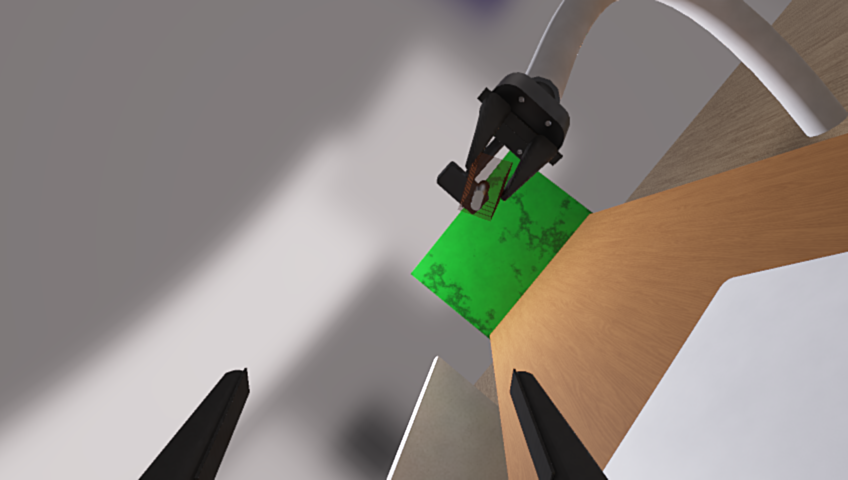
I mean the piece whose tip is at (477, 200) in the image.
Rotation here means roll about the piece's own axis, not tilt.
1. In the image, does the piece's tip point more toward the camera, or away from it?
Toward

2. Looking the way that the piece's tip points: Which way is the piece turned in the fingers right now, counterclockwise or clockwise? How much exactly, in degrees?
Clockwise, 24°
